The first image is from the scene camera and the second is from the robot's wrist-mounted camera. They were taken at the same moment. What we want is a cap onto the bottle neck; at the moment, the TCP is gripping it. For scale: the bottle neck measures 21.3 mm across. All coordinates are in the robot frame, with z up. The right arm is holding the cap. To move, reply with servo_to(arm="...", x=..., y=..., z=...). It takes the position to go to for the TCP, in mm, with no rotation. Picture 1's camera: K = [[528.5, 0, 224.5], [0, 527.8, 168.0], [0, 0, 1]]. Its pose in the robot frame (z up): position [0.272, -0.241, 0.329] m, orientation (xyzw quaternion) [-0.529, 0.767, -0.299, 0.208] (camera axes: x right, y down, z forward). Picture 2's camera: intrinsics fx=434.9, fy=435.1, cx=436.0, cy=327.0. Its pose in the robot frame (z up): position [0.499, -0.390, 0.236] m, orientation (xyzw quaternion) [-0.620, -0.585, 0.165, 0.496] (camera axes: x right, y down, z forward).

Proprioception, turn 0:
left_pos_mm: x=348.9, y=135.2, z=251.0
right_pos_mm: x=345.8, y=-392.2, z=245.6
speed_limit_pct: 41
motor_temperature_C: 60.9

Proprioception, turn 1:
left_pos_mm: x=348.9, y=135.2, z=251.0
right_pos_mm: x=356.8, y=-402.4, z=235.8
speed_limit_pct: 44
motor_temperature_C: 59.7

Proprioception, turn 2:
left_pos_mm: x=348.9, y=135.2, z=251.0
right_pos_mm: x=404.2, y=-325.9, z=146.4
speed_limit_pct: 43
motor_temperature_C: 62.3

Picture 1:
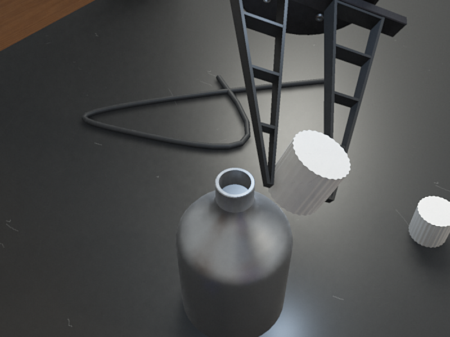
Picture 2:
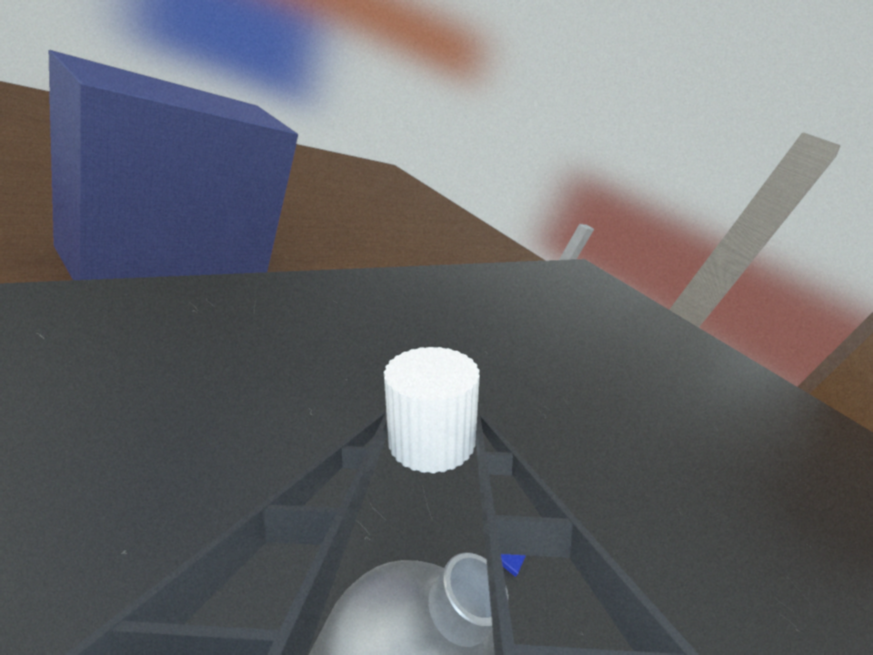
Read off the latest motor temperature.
62.3 C

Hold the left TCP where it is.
servo_to(arm="left", x=348.9, y=135.2, z=251.0)

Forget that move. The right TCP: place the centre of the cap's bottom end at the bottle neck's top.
servo_to(arm="right", x=438.6, y=-310.5, z=122.4)
